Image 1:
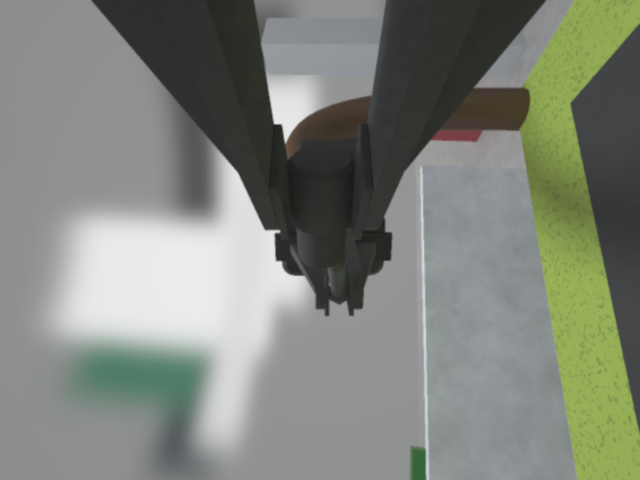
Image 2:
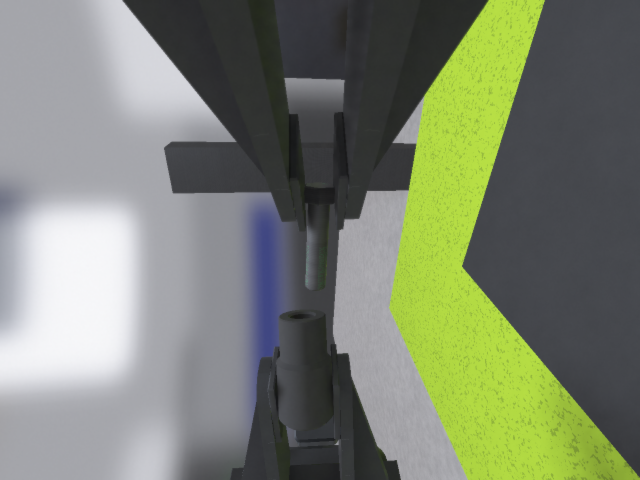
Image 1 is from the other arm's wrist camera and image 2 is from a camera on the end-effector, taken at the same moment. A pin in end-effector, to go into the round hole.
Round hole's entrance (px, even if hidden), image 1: [321, 252]
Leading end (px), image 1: [335, 262]
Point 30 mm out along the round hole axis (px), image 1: [322, 302]
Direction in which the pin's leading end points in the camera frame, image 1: [-0.08, -0.52, -0.85]
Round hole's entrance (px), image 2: [302, 314]
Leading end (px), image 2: [315, 287]
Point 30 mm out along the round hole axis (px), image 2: [298, 235]
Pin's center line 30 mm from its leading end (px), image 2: [318, 205]
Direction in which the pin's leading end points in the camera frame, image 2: [-0.05, 0.94, 0.34]
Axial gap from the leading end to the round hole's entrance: 11.2 mm
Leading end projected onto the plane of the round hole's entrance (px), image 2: [316, 318]
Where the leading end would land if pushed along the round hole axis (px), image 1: [336, 242]
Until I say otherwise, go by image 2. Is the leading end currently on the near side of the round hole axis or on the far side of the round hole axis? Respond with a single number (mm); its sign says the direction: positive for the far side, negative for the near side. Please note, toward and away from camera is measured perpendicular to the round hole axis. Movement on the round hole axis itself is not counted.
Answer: -6.2
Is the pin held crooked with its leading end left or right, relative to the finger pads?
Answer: Left
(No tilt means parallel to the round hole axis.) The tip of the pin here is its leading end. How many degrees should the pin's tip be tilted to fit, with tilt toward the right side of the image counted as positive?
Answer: 4°
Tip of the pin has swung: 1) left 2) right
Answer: 1
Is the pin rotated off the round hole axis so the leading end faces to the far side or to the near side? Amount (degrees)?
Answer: Far side, 18 degrees
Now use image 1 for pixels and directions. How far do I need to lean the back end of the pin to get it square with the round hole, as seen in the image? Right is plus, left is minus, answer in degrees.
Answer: -4°
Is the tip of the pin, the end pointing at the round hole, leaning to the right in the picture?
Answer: No
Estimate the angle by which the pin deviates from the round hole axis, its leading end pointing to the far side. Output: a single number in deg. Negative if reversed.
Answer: -18
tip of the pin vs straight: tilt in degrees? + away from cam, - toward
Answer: -18°
